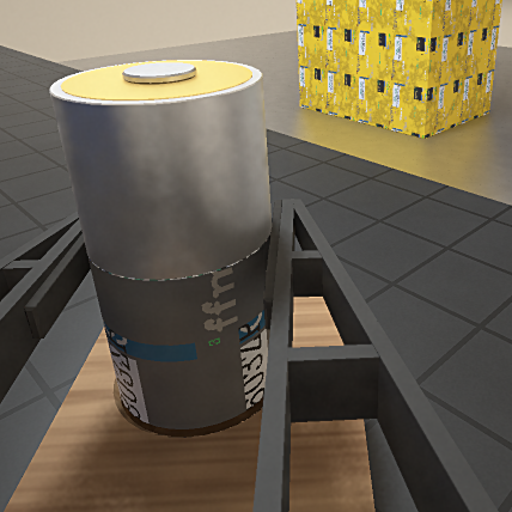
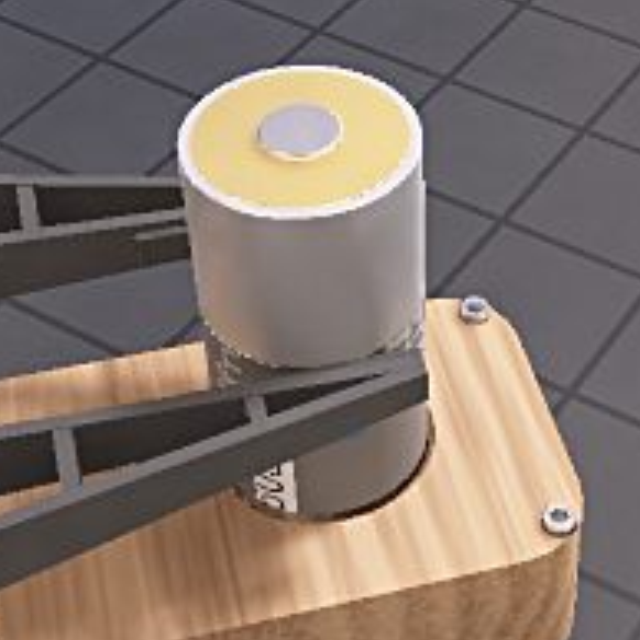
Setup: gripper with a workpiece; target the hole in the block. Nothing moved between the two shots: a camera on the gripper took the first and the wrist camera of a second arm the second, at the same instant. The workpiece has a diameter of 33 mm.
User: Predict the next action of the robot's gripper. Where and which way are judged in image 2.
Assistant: It's lined up and straight, so guide it straight in.
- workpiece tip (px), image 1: [202, 367]
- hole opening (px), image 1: [203, 368]
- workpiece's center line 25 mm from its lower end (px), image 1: [187, 265]
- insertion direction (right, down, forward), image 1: [0.01, 0.91, 0.42]
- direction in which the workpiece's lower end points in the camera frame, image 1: [0.01, 0.91, 0.42]
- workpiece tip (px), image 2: [323, 434]
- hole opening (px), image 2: [323, 435]
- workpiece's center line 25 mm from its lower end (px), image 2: [314, 323]
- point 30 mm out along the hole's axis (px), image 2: [313, 300]
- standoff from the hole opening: 0.2 mm
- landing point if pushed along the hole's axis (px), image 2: [323, 434]
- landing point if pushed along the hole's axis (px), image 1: [202, 368]
